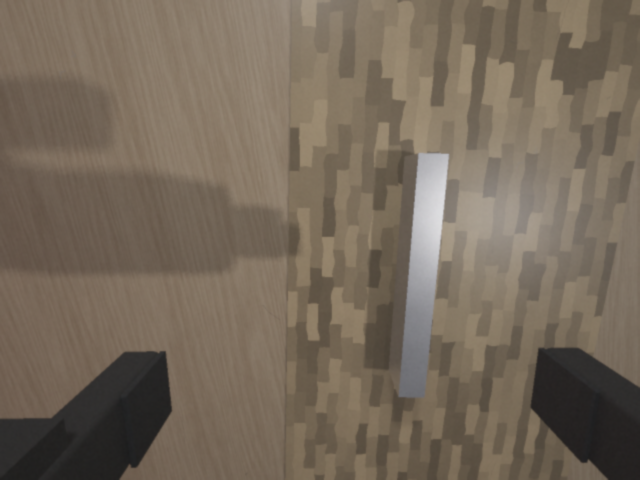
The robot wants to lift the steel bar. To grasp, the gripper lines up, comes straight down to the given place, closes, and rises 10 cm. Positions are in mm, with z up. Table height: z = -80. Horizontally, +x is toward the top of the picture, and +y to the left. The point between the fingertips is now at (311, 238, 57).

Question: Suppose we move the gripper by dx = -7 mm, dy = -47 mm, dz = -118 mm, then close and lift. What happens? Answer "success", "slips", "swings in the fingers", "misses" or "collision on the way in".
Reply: success
